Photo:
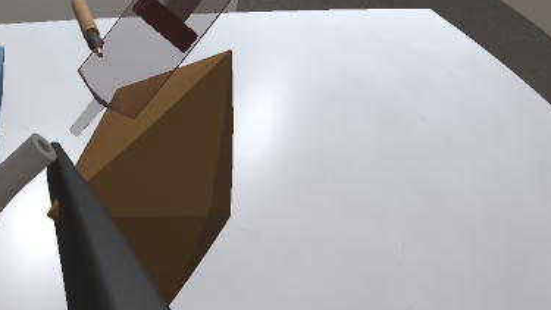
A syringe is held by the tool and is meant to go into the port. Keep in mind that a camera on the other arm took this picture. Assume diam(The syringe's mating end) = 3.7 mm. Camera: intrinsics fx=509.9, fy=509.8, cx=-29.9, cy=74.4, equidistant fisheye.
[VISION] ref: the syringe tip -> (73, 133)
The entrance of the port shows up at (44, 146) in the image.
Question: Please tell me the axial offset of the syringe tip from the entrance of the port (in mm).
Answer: 9.5
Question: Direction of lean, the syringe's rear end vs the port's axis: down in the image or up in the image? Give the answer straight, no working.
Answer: up
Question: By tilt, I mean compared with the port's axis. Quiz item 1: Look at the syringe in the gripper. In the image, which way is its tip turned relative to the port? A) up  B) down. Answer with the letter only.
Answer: B
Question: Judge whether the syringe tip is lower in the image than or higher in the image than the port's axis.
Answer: lower
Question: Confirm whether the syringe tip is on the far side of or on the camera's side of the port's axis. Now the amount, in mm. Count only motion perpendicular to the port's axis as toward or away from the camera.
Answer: 1.6 mm to the camera's side
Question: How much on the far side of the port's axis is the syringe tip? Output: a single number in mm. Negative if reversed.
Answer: -1.6
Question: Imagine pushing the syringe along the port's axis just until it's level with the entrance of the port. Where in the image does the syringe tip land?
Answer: (49, 154)
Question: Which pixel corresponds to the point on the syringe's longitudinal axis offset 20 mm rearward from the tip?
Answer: (120, 77)
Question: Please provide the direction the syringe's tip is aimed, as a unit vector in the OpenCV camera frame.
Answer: [-0.57, 0.76, 0.31]
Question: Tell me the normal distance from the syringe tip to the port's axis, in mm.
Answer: 3.2
